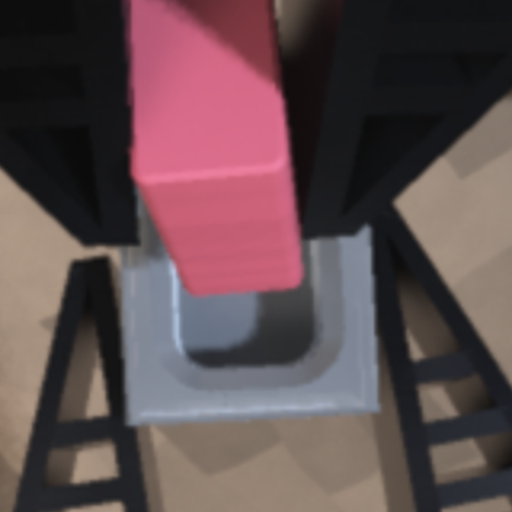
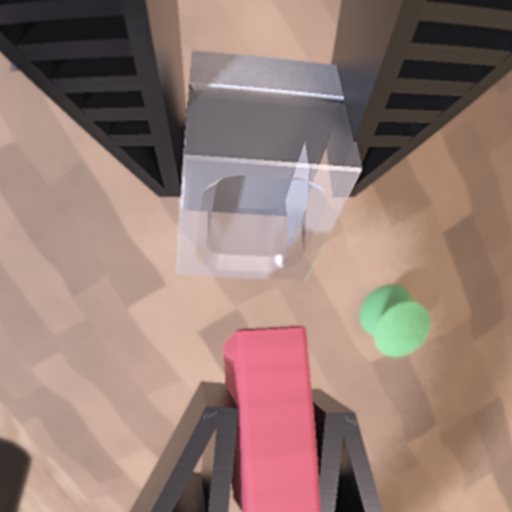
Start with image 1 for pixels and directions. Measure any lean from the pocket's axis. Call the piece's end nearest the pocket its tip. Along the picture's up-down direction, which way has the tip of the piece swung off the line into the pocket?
Downward

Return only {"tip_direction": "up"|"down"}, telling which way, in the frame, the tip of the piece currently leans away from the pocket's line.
{"tip_direction": "down"}

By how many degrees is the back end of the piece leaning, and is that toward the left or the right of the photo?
5°, toward the left.

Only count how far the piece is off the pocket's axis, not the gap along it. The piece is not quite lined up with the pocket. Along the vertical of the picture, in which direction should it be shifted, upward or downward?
Downward

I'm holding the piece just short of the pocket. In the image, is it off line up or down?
up

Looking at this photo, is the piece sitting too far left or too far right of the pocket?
It's sitting too far left.

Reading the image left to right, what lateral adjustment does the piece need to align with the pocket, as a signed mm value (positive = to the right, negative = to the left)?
+0.8 mm

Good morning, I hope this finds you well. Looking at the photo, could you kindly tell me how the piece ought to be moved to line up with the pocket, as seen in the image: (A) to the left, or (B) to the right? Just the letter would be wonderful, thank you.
B
